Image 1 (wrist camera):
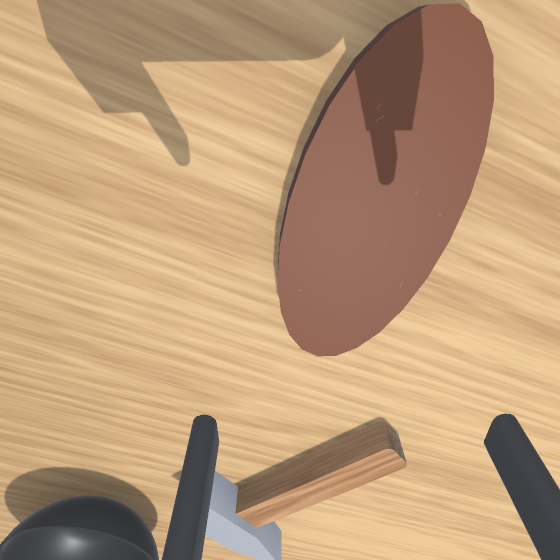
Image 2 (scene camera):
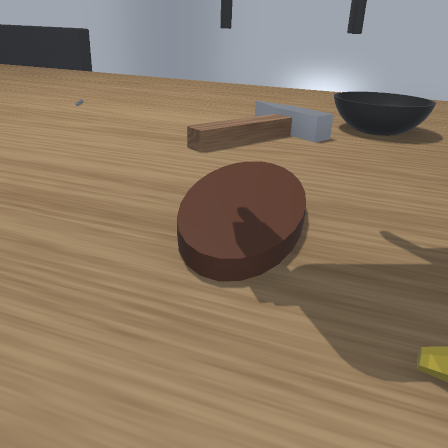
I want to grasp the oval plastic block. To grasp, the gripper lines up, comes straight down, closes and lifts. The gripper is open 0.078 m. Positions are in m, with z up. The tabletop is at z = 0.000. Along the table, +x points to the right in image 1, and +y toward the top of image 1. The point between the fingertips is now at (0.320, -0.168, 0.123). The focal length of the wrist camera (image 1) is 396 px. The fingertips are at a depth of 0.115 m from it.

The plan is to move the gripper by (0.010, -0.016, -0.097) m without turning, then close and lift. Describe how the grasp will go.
The fingers miss it, and close on air.

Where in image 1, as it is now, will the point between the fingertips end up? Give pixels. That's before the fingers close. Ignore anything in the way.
(339, 291)

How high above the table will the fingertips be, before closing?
0.026 m

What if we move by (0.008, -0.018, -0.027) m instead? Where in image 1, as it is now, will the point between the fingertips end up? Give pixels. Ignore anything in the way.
(357, 399)

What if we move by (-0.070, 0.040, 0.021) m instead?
(23, 388)
